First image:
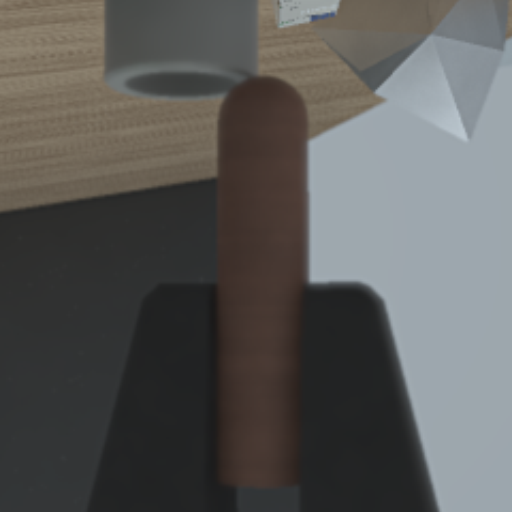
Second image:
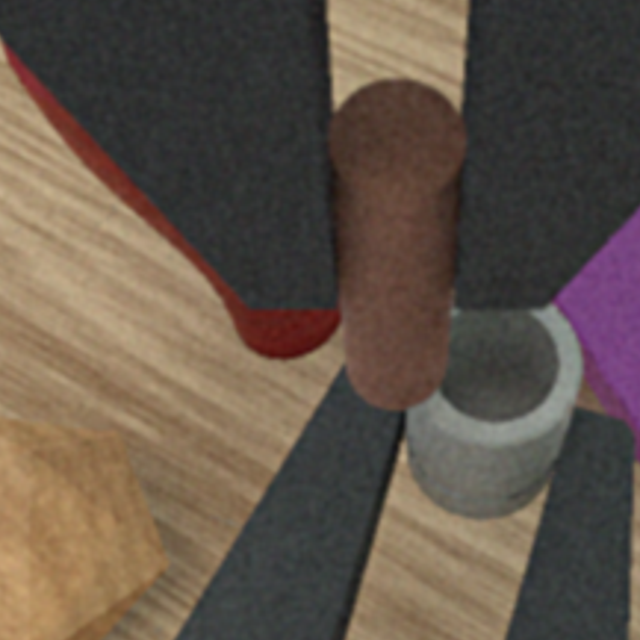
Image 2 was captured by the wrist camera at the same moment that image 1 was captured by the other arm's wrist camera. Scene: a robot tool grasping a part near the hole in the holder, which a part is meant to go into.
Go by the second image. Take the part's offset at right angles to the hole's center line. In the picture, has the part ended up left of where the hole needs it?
Yes
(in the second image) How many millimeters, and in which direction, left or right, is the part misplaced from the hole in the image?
9.0 mm, left
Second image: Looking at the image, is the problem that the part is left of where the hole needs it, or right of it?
It's left of it.
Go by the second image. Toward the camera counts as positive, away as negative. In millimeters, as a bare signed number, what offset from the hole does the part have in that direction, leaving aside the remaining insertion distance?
2.5
